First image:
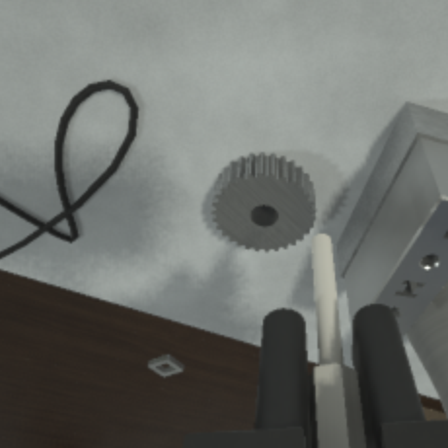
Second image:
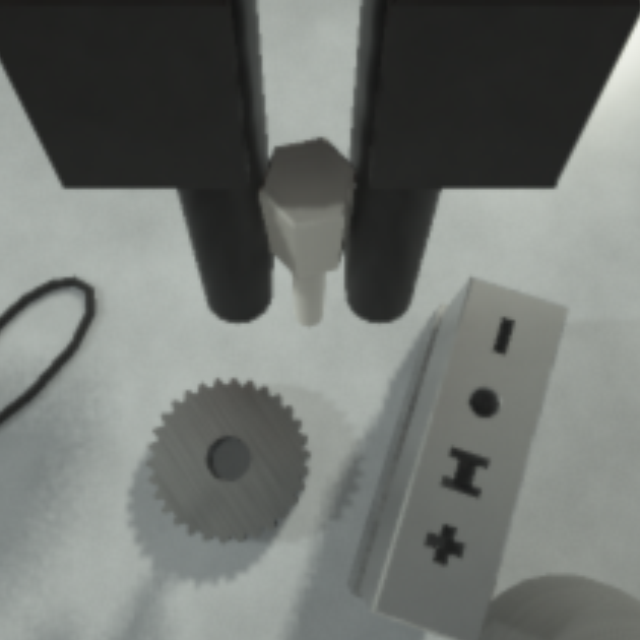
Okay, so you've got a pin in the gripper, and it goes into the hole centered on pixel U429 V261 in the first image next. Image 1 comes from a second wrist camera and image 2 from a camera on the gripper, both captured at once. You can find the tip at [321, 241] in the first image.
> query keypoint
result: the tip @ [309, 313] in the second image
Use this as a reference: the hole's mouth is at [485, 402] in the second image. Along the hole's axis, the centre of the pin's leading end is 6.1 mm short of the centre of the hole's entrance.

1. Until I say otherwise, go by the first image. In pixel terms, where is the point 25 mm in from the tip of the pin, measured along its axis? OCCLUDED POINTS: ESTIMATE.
[326, 305]
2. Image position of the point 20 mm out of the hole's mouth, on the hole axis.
[443, 307]
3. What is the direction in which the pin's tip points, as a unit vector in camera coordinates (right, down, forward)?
[-0.05, -0.74, 0.67]
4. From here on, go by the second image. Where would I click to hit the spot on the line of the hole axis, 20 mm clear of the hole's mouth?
[510, 390]
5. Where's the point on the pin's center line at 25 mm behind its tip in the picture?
[309, 279]
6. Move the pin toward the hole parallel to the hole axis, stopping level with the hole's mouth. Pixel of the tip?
[309, 319]
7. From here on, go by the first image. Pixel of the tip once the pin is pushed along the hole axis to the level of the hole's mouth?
[320, 227]
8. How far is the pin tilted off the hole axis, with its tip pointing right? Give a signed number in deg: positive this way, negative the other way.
0
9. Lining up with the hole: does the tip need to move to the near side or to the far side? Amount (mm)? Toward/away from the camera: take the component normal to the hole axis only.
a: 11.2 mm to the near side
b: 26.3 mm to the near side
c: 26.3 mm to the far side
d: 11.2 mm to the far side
c
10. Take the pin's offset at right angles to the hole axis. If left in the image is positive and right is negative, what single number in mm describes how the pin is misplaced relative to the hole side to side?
+33.1 mm
